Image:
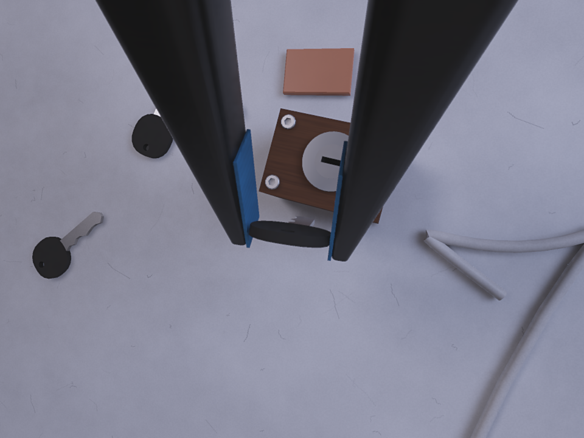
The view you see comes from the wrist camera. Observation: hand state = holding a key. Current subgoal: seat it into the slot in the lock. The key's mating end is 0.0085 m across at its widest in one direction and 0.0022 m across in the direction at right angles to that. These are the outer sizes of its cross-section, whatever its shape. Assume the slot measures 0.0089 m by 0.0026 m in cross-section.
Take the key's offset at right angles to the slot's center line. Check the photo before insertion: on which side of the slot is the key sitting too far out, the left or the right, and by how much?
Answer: The left, 10.5 mm

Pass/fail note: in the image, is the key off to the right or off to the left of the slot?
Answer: Off to the left

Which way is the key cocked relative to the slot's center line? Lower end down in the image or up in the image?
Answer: Up

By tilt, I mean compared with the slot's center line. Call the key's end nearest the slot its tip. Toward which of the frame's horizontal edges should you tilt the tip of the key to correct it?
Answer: Toward the bottom edge

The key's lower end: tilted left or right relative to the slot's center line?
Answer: Left

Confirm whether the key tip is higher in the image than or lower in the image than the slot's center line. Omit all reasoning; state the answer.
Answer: Lower

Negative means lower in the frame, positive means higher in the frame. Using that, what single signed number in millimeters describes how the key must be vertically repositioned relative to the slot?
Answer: +24.6 mm

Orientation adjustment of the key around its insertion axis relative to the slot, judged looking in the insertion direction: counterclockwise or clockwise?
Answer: clockwise
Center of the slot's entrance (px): [331, 161]
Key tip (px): [304, 219]
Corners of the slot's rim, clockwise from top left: [322, 156], [342, 160], [341, 166], [320, 161]
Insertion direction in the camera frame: [0.23, 0.03, 0.97]
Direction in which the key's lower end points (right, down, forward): [0.13, -0.09, 0.99]

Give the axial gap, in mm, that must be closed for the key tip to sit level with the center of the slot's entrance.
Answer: Unclear from nearly end-on: probably 0 to 16 mm. A look from the side would settle it.
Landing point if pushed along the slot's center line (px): [307, 219]
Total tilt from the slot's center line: 9 degrees
